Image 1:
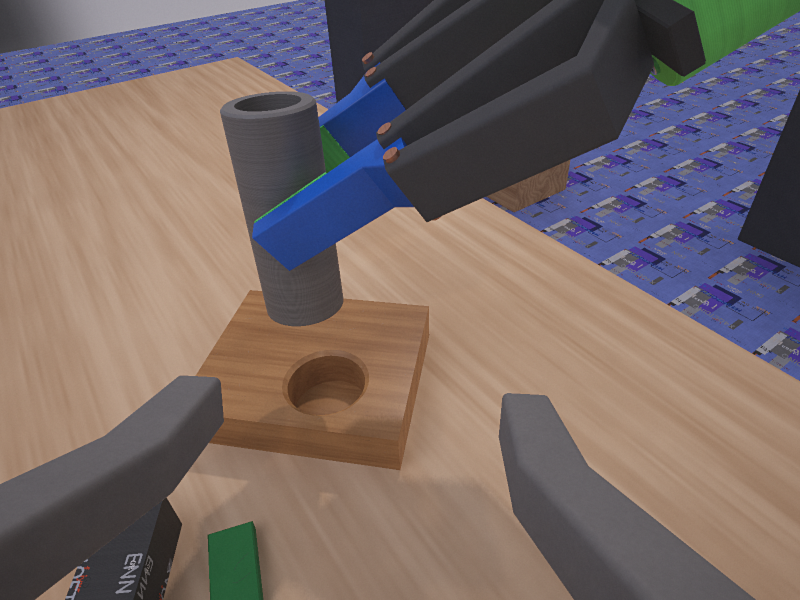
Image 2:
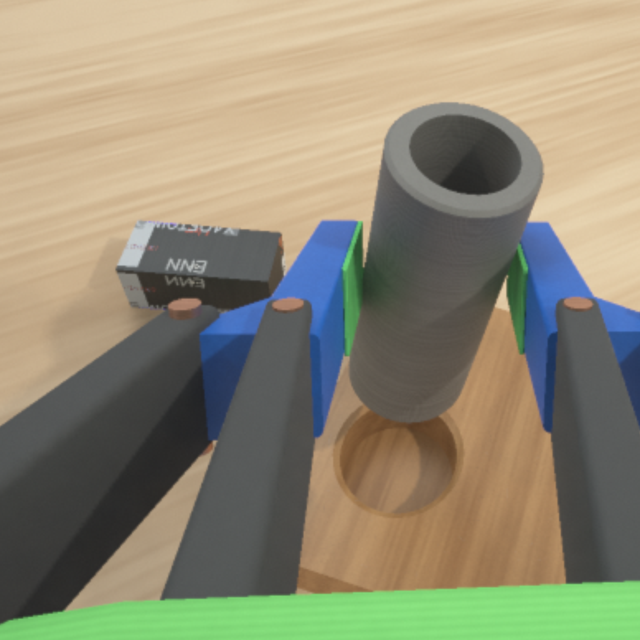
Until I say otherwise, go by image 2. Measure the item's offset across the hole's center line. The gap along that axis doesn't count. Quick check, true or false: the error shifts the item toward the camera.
False
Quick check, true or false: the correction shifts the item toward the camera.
True
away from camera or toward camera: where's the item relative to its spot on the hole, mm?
away from camera, 2 mm
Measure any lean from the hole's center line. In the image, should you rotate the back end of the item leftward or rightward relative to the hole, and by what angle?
Leftward, 6.0°
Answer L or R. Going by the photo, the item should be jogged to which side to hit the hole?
L
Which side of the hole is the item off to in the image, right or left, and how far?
Right, 1 mm
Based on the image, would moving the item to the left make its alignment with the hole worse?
No
